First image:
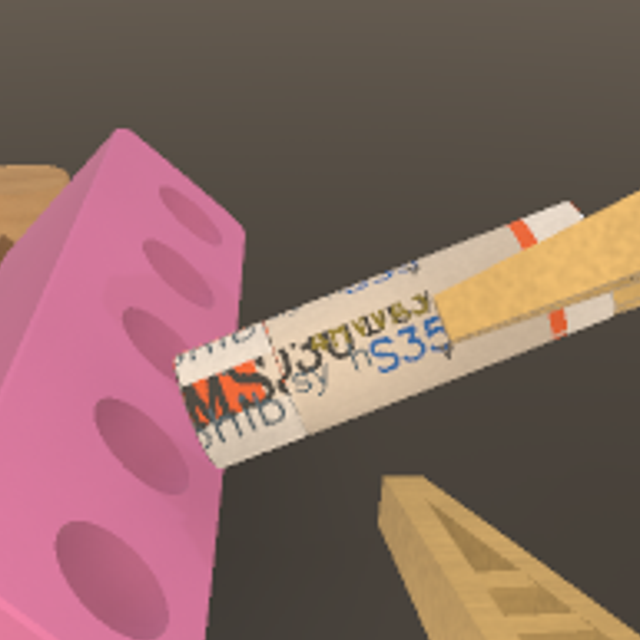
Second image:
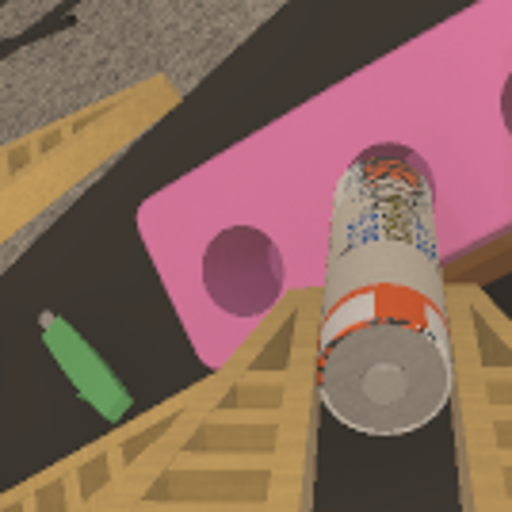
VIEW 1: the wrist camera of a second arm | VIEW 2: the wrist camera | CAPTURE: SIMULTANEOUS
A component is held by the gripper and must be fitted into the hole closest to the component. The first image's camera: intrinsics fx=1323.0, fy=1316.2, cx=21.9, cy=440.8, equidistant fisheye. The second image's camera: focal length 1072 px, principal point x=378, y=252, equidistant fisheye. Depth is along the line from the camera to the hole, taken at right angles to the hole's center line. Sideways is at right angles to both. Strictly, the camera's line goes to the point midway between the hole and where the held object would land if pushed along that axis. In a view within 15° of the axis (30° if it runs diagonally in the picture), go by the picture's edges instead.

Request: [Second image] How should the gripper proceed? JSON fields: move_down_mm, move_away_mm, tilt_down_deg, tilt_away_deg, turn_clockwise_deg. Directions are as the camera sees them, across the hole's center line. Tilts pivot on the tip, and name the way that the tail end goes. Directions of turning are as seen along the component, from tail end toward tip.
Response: {"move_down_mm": -1.5, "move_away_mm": 1.3, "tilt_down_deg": -21, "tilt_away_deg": 17, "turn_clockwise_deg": 0}

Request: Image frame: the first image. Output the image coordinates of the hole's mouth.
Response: x=142, y=445

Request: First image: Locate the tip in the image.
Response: x=195, y=413

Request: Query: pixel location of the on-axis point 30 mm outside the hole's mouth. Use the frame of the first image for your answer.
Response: x=318, y=274

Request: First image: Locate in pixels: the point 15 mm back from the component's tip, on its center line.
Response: x=314, y=366

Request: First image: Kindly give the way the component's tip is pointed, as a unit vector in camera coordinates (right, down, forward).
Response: [-0.90, 0.36, 0.25]

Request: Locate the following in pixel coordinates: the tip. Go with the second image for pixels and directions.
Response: x=382, y=201

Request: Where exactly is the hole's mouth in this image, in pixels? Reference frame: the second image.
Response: x=388, y=191

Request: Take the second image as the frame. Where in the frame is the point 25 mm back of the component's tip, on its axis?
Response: x=383, y=275

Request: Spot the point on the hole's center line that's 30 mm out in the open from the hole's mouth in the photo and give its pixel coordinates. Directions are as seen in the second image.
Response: x=314, y=198

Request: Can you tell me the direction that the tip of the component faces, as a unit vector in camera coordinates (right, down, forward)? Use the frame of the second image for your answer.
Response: [0.00, -0.41, 0.91]

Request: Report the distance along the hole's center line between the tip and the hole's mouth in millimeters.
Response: 7.3 mm

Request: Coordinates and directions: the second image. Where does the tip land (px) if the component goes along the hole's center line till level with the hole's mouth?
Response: x=397, y=199

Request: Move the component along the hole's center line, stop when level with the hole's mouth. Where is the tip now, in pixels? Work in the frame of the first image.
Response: x=154, y=452

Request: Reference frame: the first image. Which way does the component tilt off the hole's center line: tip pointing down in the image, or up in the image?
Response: Up

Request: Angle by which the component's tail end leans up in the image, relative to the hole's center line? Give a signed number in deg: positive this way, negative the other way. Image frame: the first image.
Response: -23
